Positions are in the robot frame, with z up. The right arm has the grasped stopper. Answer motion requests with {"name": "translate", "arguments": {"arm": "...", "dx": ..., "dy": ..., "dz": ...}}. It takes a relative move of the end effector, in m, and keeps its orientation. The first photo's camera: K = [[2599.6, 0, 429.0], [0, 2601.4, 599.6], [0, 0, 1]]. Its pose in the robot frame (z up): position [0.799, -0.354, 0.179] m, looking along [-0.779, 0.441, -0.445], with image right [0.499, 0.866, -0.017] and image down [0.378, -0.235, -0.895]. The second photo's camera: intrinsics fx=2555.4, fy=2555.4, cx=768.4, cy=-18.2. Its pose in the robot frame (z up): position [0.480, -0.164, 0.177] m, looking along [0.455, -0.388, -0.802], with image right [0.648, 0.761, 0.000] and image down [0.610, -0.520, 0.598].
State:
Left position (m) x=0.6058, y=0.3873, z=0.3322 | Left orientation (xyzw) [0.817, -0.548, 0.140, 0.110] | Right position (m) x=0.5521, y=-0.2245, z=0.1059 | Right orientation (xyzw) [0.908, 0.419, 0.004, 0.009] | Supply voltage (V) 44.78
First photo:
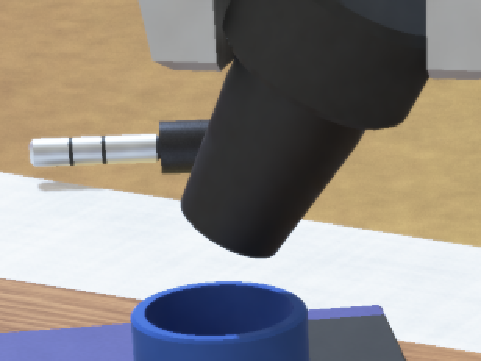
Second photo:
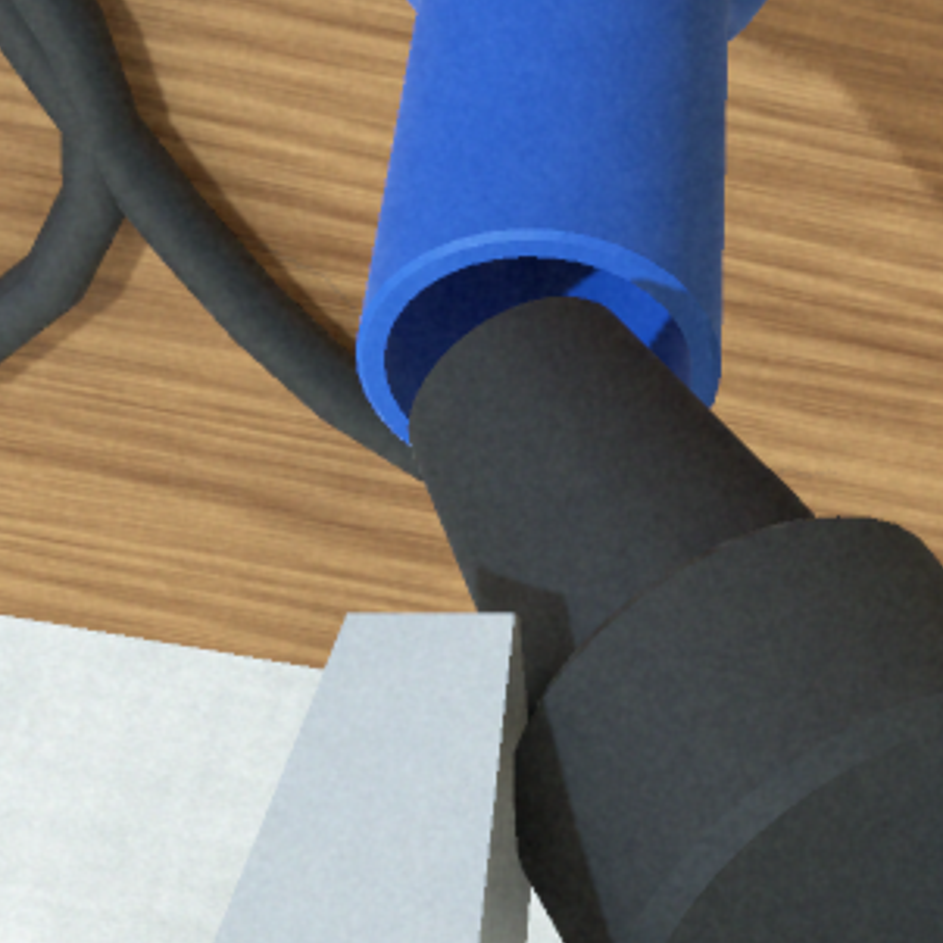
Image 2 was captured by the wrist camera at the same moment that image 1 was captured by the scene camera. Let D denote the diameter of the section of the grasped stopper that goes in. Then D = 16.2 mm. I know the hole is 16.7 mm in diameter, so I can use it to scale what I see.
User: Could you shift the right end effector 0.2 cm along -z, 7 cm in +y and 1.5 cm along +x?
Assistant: {"name": "translate", "arguments": {"arm": "right", "dx": 0.0150, "dy": 0.0700, "dz": -0.0020}}
